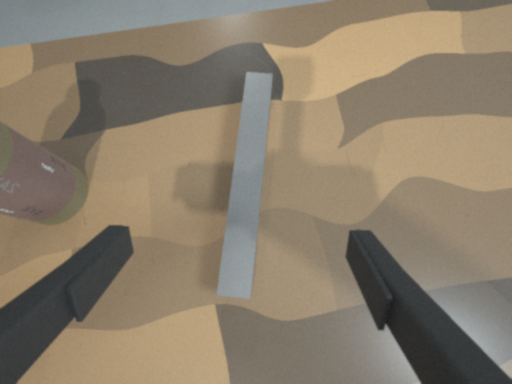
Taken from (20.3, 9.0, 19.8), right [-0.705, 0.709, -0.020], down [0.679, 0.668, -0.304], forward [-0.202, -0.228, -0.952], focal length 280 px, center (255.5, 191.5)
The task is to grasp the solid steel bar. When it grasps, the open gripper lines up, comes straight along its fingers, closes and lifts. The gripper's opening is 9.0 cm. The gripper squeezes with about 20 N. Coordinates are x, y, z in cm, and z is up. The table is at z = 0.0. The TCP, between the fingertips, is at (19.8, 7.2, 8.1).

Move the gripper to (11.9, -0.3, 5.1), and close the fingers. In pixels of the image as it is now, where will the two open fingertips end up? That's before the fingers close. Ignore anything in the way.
(179, 75) and (320, 75)

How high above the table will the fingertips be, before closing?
5.1 cm

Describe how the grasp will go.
The fingers miss it, and close on air.
